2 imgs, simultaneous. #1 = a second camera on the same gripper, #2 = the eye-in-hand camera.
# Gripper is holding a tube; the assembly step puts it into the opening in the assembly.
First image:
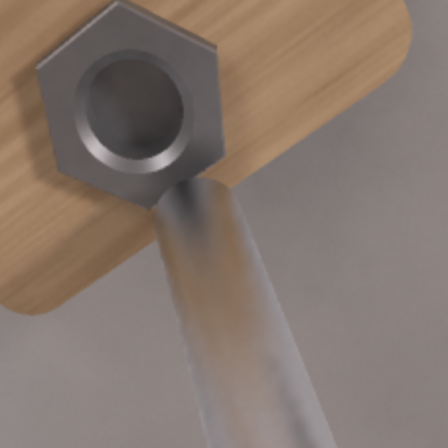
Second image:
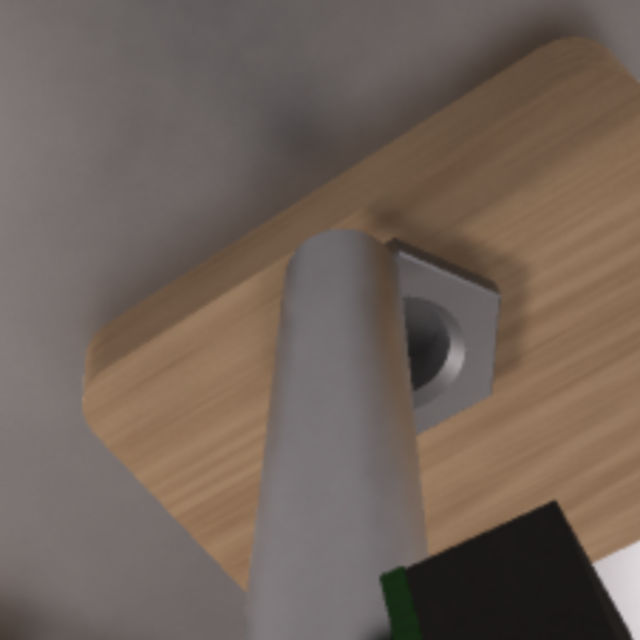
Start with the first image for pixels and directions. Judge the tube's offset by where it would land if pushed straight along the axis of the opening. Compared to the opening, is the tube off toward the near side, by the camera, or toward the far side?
Toward the far side, 15.2 mm.
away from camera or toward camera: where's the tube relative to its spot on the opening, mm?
away from camera, 15.2 mm
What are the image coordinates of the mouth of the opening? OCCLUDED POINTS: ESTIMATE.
(134, 114)
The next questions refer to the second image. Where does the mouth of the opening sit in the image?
(396, 357)
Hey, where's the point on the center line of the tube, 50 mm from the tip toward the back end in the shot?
(340, 480)
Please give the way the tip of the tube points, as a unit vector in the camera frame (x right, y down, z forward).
[0.09, -0.53, 0.84]
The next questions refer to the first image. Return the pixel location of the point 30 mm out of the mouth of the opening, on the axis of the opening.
(125, 180)
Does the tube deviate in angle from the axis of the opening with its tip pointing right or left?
Left
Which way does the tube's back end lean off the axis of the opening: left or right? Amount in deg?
Right, 9 degrees
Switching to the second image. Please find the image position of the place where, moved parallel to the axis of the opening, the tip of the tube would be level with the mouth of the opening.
(335, 261)
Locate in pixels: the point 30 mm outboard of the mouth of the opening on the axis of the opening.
(436, 482)
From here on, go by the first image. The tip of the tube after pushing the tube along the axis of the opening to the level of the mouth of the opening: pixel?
(196, 204)
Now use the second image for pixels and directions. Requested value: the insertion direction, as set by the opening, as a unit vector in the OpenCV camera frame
[-0.06, -0.62, 0.78]
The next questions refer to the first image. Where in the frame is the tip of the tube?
(197, 219)
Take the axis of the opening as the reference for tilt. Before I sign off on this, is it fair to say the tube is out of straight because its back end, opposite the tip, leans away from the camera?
Yes
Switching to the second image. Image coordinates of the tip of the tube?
(341, 284)
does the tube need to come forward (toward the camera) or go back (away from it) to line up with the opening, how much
back, 18.6 mm
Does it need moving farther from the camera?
Yes.
